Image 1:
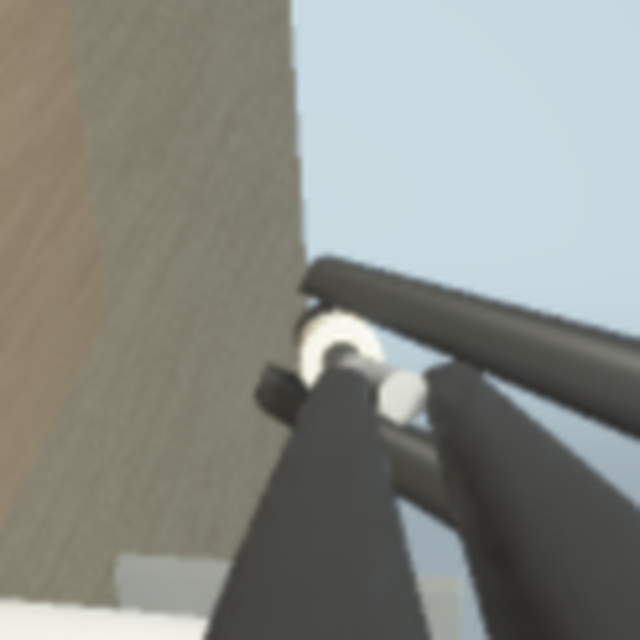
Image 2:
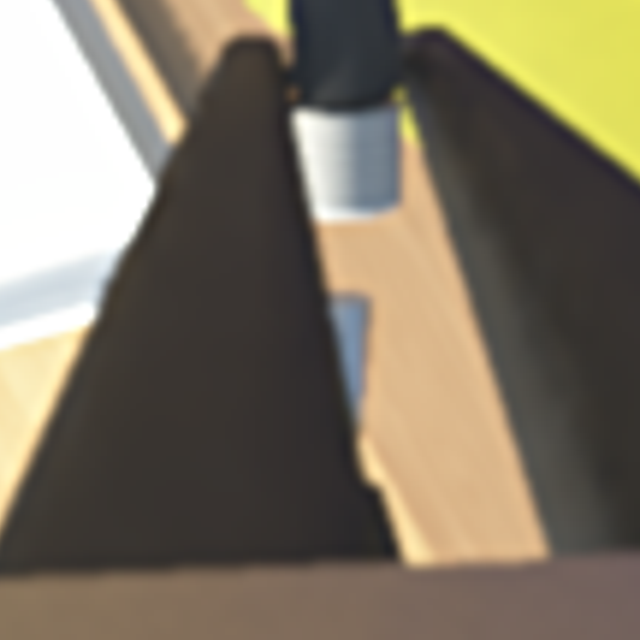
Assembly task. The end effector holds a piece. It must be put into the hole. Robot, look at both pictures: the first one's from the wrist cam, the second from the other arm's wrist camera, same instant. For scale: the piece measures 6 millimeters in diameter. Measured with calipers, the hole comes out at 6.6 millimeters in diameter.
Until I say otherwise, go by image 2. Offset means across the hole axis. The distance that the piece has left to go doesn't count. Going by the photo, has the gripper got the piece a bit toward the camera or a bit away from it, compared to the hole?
A bit toward the camera, 1 mm.
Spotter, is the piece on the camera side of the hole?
Yes
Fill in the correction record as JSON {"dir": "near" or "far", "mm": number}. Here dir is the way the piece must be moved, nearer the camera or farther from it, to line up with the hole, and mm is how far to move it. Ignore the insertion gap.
{"dir": "far", "mm": 1}
